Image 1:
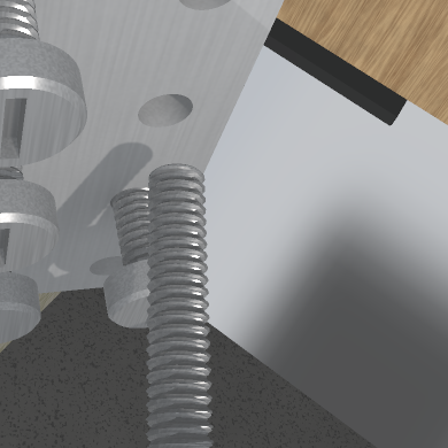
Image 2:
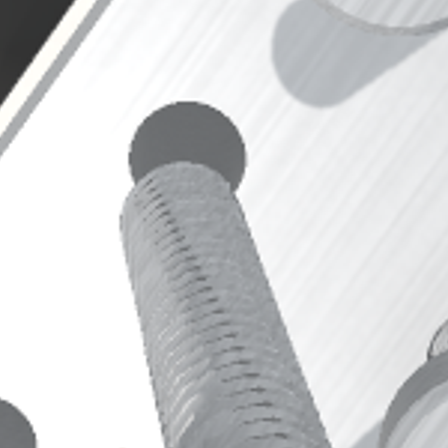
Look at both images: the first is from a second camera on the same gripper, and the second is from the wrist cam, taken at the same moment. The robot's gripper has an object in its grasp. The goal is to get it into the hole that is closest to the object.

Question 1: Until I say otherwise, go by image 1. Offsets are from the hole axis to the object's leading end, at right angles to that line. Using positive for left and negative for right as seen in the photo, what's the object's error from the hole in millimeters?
+0.7 mm

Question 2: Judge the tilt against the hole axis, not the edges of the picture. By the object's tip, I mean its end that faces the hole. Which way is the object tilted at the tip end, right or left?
Right

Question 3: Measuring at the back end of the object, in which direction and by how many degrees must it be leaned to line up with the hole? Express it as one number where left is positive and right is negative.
-11°

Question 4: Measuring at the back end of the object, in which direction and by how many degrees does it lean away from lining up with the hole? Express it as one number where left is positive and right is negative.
+11°
